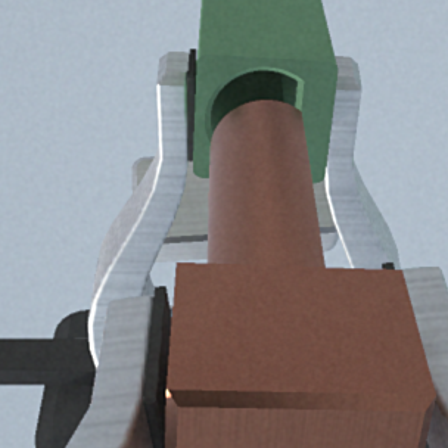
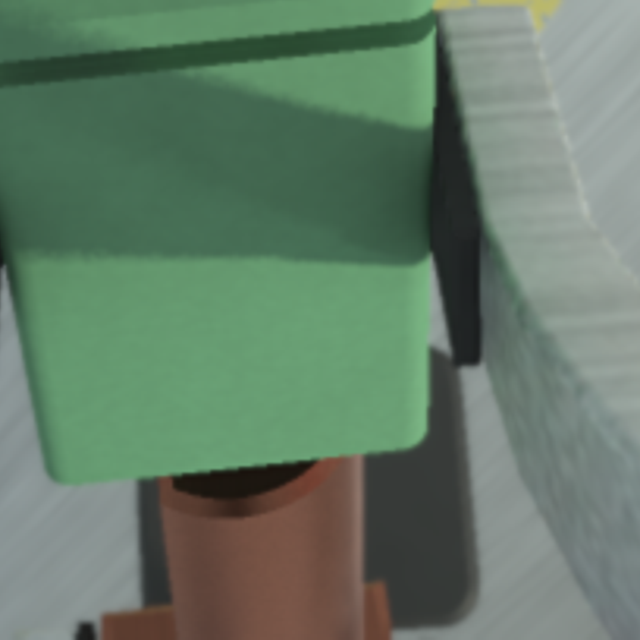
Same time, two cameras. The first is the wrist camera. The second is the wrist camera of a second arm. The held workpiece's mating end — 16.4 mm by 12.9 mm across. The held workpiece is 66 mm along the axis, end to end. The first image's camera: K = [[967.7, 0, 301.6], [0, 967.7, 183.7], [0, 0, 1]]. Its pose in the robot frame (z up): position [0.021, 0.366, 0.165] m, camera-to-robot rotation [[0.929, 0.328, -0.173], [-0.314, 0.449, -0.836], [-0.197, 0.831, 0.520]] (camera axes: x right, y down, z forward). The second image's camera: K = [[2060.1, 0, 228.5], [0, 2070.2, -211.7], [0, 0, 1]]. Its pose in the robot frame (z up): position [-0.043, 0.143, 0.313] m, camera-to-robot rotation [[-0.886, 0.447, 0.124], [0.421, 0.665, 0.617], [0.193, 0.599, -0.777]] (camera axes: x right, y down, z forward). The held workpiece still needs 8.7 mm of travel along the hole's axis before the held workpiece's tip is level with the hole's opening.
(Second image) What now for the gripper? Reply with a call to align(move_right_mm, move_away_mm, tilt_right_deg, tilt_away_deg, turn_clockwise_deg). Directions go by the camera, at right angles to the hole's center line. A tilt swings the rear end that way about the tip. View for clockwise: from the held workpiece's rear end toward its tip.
align(0.0, 0.0, 0, 0, 0)
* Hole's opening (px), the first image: [263, 121]
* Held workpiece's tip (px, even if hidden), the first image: [265, 148]
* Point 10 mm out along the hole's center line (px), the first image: [265, 152]
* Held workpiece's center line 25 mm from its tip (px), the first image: [273, 242]
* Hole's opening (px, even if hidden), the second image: [221, 304]
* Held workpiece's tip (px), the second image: [228, 389]
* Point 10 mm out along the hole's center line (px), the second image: [229, 401]
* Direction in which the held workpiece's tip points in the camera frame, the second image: [-0.05, -0.76, -0.65]
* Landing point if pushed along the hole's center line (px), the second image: [220, 304]
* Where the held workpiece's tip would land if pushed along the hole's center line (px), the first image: [263, 121]
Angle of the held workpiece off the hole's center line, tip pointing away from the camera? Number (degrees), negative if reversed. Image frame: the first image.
0.1
